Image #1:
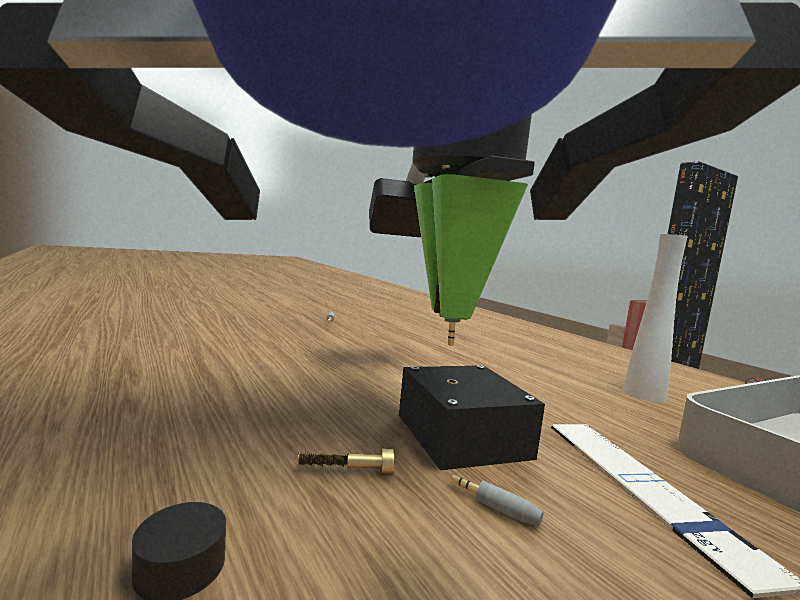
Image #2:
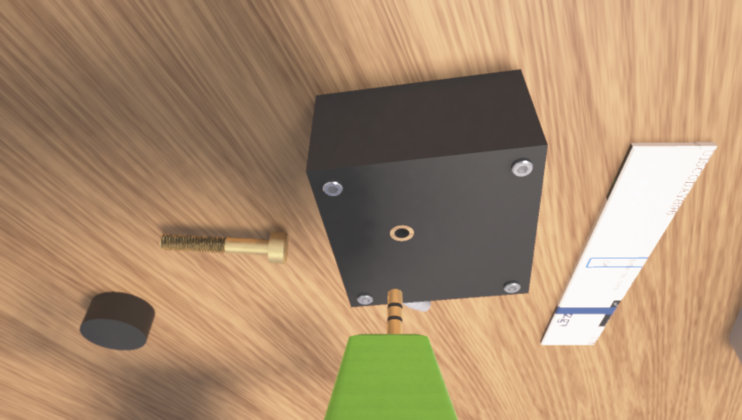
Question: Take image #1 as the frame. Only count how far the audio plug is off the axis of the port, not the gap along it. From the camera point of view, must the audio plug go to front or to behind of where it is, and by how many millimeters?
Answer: To front, 1.6 mm

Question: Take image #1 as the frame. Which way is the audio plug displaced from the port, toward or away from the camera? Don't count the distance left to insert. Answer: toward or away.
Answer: away

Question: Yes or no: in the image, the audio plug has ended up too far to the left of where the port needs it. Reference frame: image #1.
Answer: Yes

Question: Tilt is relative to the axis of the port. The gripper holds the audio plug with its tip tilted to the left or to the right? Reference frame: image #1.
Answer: The tip is tilted to the right.
